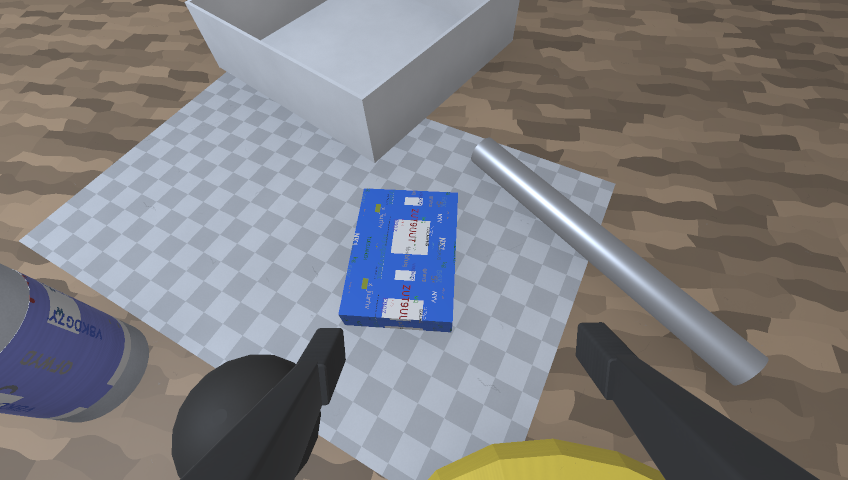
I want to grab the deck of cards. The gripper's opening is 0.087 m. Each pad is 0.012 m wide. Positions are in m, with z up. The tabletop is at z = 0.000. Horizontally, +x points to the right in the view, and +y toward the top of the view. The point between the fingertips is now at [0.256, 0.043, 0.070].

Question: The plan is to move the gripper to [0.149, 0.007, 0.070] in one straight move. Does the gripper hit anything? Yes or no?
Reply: No

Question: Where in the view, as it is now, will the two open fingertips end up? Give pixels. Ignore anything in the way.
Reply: [16, 452] and [272, 448]

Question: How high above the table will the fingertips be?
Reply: 0.070 m

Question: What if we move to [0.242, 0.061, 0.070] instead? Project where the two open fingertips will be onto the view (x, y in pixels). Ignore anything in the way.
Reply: [313, 300] and [529, 295]

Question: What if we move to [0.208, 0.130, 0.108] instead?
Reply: [231, 107] and [442, 100]

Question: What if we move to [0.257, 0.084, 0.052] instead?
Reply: [363, 267] and [548, 263]

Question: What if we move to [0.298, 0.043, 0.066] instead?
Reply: [454, 347] and [683, 342]

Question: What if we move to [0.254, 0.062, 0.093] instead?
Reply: [329, 270] and [578, 264]

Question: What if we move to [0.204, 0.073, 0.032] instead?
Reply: [264, 307] and [436, 303]

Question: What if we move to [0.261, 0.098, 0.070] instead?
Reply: [368, 222] and [561, 217]
